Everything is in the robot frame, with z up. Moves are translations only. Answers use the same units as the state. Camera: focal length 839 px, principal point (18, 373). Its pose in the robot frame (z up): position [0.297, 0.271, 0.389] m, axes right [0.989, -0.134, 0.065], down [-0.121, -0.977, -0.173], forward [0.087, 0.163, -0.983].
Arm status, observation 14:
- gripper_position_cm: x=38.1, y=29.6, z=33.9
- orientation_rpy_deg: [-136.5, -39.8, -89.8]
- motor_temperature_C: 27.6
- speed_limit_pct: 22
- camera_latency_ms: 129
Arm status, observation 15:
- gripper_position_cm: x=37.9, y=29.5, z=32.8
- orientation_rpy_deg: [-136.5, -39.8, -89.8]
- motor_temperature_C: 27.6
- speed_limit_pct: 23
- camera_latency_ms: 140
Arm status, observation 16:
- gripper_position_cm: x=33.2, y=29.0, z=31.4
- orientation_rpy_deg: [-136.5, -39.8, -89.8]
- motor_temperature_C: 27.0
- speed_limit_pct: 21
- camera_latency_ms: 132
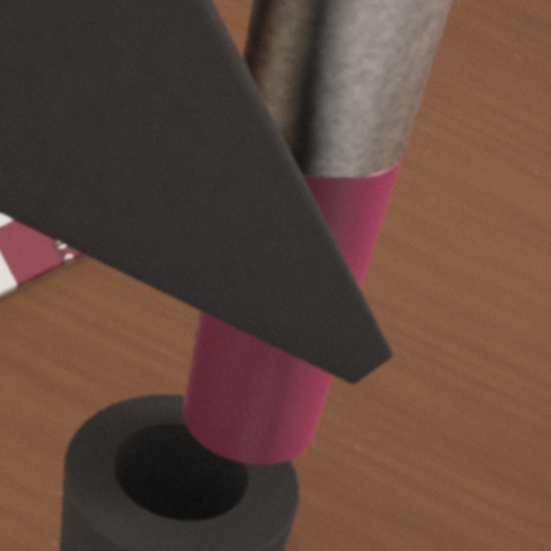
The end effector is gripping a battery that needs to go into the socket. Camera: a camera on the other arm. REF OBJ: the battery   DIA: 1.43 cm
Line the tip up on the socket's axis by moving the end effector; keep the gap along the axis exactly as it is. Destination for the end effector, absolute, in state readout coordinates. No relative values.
x=32.5, y=28.9, z=31.5

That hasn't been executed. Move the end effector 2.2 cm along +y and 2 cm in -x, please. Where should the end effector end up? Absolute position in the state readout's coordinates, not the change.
x=31.2, y=31.2, z=31.4
